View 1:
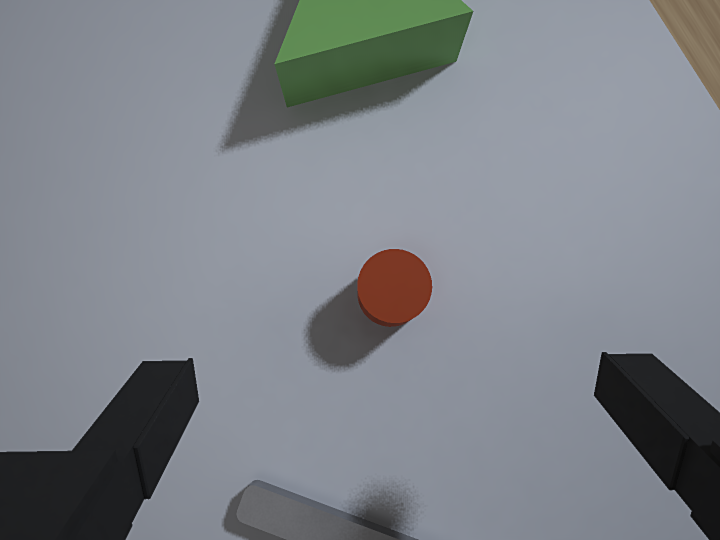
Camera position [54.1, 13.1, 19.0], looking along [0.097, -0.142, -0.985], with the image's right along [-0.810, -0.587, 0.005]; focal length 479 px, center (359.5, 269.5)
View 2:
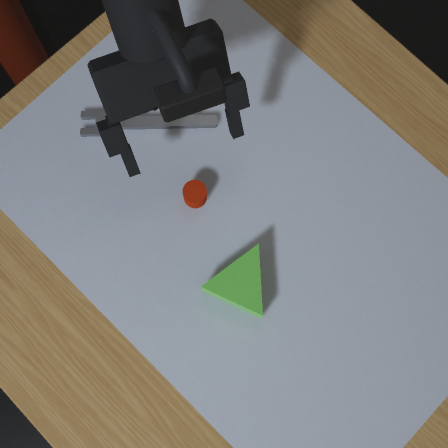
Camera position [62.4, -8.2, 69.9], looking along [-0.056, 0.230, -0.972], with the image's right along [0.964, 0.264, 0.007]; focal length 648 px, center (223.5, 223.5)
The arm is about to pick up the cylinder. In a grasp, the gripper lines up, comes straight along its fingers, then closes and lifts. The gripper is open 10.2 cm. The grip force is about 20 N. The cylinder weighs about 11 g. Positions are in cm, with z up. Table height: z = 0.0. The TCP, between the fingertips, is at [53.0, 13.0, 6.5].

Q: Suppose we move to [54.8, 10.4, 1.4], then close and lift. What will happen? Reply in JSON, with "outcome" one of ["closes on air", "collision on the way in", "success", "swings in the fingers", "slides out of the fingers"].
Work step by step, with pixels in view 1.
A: Open fingertips: [249, 284] and [524, 280]
Their height above the table: 1.4 cm
Way in: clear.
The fingers overlap it by 1.4 cm from their tips.
Width at the pads: 2.6 cm
Once gripped, the pads press on it head-on.
Weight: about 11 g
Center of mass: [392, 289]
The pads can hold that.
Answer: {"outcome": "success"}

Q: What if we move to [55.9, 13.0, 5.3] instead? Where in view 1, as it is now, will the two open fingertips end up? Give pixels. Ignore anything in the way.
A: [128, 314] and [487, 309]

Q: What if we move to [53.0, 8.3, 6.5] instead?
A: [307, 235] and [686, 230]

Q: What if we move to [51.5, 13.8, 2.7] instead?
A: [255, 421] and [568, 416]

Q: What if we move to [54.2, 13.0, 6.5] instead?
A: [162, 350] and [558, 344]

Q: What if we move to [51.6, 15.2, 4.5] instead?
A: [210, 468] and [566, 462]
